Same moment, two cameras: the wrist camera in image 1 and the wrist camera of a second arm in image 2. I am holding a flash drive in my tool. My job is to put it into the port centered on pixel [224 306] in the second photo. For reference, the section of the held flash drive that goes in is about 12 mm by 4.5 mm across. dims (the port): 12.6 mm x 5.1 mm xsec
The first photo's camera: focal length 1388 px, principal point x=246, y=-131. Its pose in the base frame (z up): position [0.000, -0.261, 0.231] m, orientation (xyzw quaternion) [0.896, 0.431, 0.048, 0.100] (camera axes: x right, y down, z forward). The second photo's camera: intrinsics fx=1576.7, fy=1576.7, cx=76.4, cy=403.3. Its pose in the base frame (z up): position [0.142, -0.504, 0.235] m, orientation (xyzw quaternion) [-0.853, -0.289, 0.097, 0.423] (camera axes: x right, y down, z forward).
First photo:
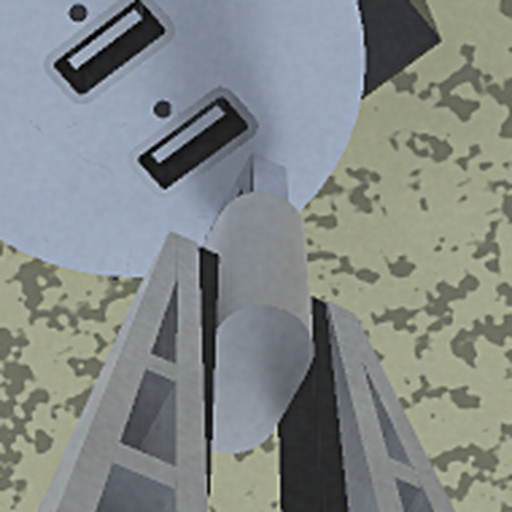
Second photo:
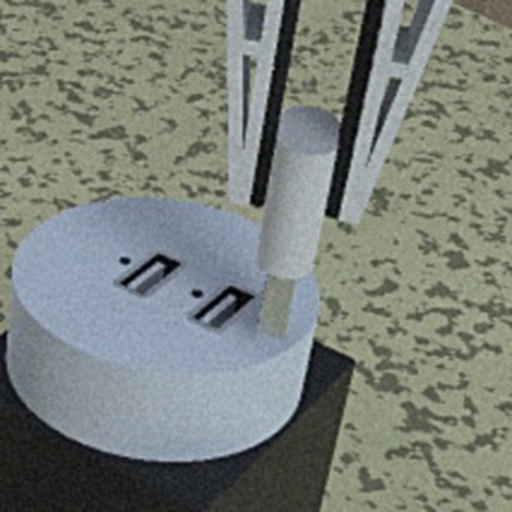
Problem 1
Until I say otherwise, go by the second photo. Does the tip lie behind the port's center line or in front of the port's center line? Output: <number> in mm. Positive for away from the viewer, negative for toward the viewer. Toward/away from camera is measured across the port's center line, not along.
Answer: -3.0
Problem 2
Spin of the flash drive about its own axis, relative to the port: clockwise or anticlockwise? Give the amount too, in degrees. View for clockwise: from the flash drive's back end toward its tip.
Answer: 25° anticlockwise
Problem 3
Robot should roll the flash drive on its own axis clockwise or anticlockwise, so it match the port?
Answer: clockwise
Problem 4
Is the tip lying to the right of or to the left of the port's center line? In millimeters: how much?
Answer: 8.2 mm right
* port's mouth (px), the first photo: x=192, y=142
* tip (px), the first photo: x=245, y=203
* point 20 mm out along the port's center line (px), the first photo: x=185, y=226
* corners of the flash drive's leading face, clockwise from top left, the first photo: x=251, y=150, x=287, y=167, x=240, y=254, x=204, y=238
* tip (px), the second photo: x=273, y=315
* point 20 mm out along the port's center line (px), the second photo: x=241, y=204
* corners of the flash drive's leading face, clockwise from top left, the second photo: x=262, y=293, x=289, y=297, x=284, y=338, x=256, y=334
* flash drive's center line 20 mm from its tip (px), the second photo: x=293, y=211
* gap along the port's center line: 2.0 mm
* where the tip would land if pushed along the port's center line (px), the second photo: x=271, y=325
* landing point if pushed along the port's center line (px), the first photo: x=245, y=195
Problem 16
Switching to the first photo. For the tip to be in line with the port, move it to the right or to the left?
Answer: left
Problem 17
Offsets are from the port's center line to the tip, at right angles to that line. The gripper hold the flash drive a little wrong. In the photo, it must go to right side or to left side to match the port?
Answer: Left side
